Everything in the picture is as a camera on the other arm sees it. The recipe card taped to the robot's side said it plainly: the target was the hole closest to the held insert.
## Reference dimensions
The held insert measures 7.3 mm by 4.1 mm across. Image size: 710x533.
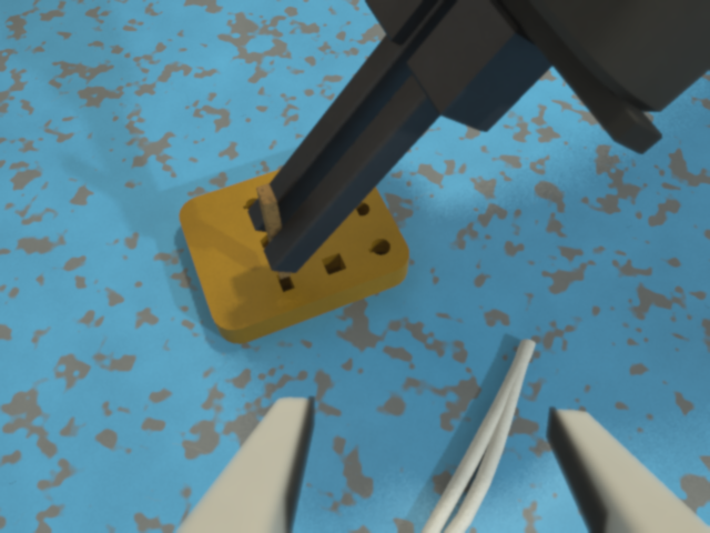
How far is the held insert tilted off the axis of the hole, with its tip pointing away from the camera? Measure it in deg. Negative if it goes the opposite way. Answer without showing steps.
0
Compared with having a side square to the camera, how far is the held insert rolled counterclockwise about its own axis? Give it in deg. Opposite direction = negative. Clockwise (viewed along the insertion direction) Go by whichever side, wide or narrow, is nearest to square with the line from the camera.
9
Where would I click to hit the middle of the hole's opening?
[285, 281]
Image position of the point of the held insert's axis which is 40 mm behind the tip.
[268, 205]
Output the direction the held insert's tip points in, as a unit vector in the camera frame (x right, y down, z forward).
[0.01, 0.50, 0.87]
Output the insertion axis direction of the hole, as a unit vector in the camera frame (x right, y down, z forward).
[0.01, 0.50, 0.86]
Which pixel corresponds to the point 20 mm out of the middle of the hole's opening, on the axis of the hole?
[279, 254]
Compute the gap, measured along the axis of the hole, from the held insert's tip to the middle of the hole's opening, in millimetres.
8.4 mm
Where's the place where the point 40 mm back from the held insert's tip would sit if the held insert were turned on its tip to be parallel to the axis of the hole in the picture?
[268, 205]
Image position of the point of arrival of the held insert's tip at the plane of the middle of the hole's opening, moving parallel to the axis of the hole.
[284, 280]
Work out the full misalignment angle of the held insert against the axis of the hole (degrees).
0°
